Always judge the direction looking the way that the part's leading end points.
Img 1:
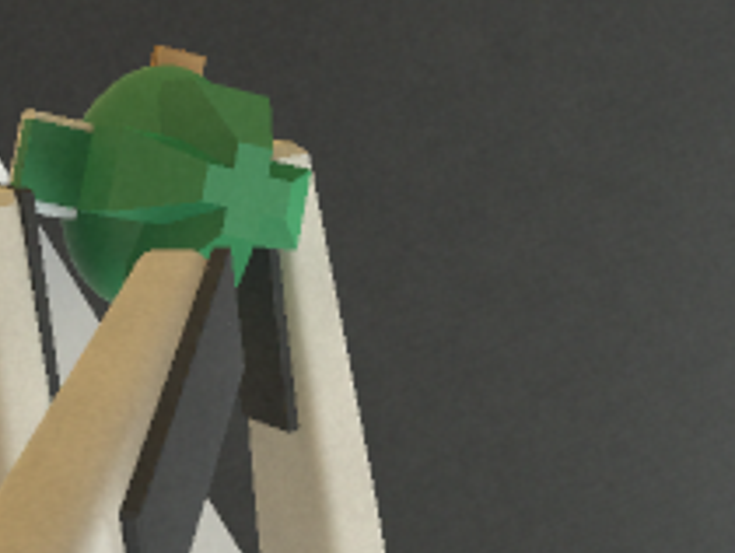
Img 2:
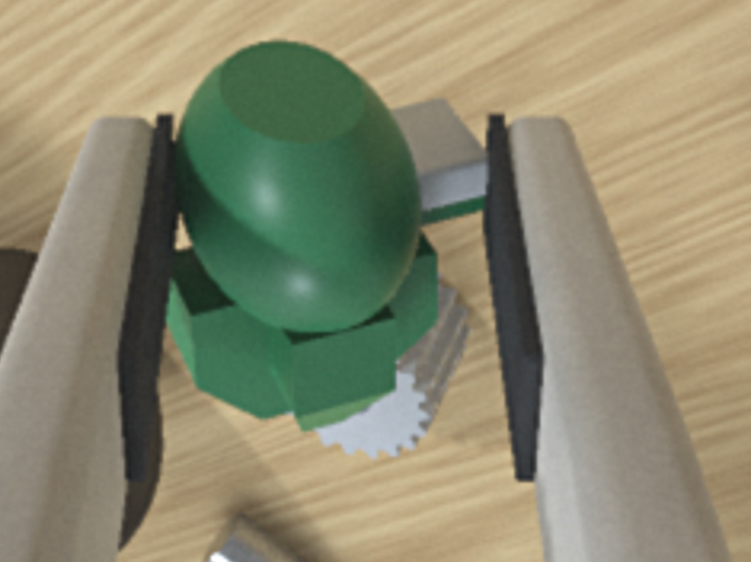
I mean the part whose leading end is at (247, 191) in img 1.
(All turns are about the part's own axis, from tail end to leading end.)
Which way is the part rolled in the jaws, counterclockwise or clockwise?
counterclockwise
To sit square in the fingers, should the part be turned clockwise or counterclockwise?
clockwise
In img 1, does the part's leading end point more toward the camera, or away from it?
toward
